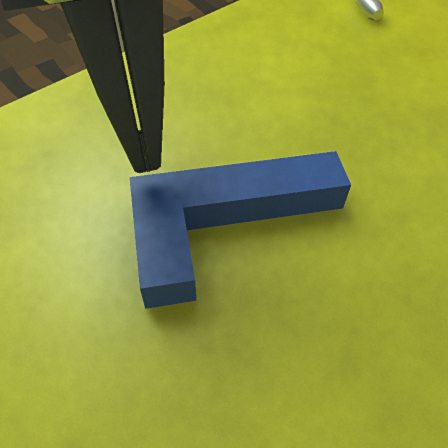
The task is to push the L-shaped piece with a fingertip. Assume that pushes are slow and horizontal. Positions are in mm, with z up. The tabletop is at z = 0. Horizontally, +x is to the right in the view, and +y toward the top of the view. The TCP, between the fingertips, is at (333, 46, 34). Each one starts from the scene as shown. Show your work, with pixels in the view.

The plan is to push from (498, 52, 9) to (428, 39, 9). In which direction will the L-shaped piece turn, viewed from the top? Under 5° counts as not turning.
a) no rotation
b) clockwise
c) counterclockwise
Center of mass: (220, 209)
Path: (405, 191) to (301, 206)
Looking along the push, its line passes 4 mm left of the center of mass.
That leaves almost no lever to turn it.
Answer: a

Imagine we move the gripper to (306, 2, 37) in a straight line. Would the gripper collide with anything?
Path of the gripper's tip: (147, 169) to (88, 225)
Height above the table: 34 mm to 37 mm
Nothing is in the way.
Answer: No.

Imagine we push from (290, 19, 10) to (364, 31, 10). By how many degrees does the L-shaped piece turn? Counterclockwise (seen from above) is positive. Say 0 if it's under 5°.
Center of mass: (220, 209)
Path: (77, 228) to (199, 213)
The line of the push goes through the center of mass.
That leaves almost no lever to turn it.
Answer: 0
